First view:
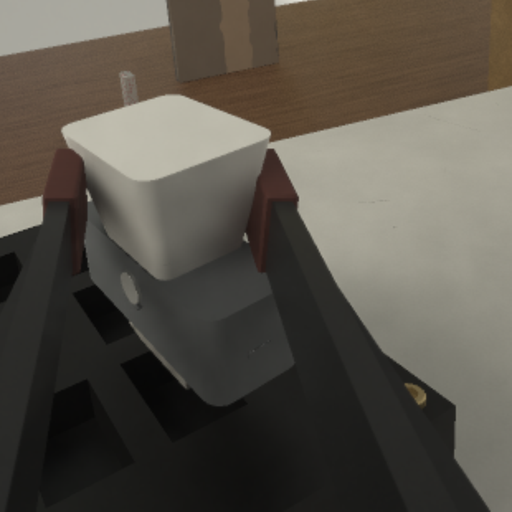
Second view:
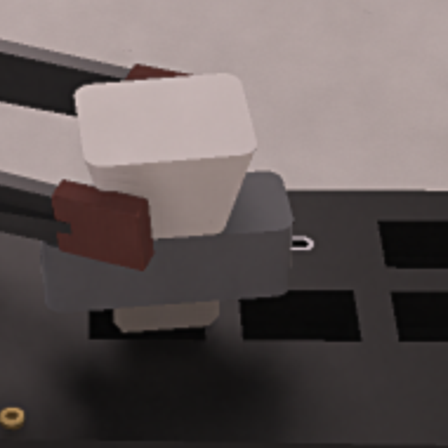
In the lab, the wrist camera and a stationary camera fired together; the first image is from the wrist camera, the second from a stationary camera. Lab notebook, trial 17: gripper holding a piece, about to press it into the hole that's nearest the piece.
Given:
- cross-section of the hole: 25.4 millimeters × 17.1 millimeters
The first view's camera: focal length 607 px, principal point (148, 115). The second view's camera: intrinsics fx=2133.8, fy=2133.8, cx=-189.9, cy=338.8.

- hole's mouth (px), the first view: (180, 382)
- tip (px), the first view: (185, 351)
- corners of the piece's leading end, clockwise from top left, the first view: (140, 339), (183, 317), (233, 363), (186, 390)
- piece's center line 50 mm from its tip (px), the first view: (161, 138)
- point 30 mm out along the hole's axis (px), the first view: (162, 259)
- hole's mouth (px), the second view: (145, 314)
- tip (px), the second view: (163, 311)
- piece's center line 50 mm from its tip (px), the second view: (163, 125)
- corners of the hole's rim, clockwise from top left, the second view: (87, 288), (202, 289), (206, 340), (88, 339)
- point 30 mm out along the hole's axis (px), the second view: (151, 207)
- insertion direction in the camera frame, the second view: [0.06, 0.75, 0.66]
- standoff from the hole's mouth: 4.0 mm
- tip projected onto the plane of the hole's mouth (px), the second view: (162, 325)
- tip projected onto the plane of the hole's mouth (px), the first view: (187, 366)
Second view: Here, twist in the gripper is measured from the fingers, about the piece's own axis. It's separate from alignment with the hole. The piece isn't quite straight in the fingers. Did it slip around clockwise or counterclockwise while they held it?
It slipped around counterclockwise, 29.6 degrees.
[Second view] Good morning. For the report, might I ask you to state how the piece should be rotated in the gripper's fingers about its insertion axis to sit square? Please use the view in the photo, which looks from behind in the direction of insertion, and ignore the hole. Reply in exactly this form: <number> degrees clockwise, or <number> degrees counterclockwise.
29.6 degrees clockwise
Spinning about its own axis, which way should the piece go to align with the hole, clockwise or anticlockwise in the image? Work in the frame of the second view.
It should go clockwise.
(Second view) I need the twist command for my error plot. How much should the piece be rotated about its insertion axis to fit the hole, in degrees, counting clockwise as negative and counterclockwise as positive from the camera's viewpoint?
-4.6°
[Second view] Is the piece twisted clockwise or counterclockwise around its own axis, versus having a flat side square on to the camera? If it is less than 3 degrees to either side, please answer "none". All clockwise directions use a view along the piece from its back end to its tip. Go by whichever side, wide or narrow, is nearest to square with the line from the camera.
counterclockwise
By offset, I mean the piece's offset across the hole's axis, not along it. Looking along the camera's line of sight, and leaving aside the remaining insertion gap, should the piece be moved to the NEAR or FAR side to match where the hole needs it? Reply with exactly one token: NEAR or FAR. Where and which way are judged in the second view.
FAR
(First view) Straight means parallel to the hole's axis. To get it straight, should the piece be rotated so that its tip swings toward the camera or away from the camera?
Toward the camera
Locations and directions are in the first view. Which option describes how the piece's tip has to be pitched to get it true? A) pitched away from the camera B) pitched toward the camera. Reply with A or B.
B
